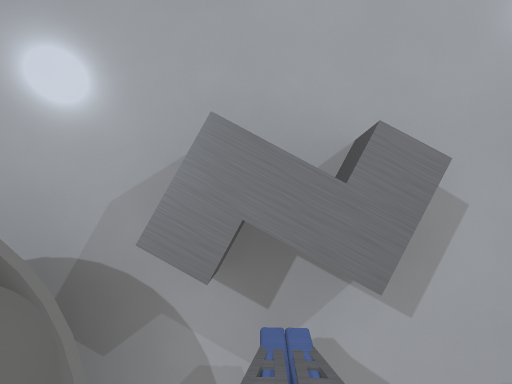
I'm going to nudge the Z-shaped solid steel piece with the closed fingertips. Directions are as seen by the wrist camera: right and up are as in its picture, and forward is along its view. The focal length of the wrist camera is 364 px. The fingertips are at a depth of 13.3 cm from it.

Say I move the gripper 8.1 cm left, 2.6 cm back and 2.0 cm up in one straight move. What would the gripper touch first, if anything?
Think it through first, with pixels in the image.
Path of the gripper's tip: (284, 344) to (13, 313)
Height above the table: 1.8 cm to 4.6 cm
After 5.1 cm, a finger hits the bowl at (84, 383).
Answer: The bowl
